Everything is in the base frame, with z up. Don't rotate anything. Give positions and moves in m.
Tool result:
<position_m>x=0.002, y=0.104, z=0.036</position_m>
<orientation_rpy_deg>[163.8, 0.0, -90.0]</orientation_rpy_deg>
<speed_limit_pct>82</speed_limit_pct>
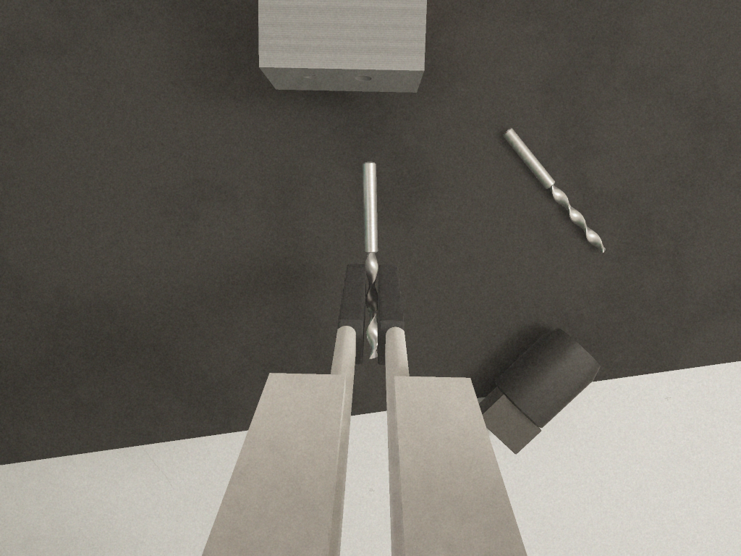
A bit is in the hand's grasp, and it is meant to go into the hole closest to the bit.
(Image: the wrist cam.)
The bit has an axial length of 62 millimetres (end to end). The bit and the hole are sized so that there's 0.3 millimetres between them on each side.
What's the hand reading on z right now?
0.036
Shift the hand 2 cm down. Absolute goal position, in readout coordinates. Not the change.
x=0.002, y=0.104, z=0.016
